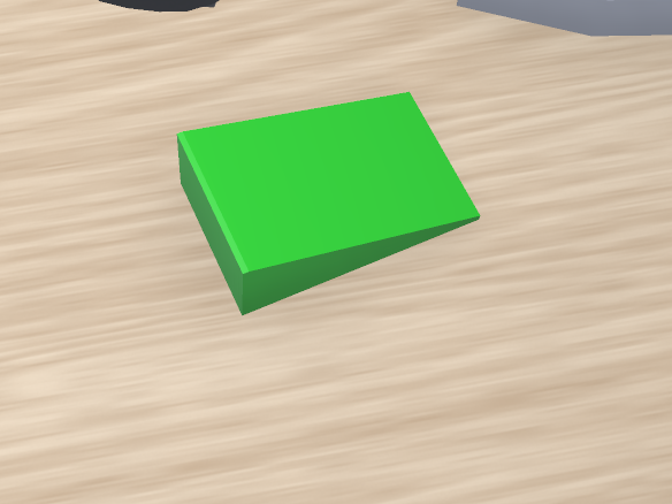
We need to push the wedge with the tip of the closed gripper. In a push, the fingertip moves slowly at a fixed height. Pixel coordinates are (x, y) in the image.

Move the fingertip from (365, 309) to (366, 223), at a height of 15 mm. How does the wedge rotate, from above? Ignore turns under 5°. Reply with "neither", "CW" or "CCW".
CCW
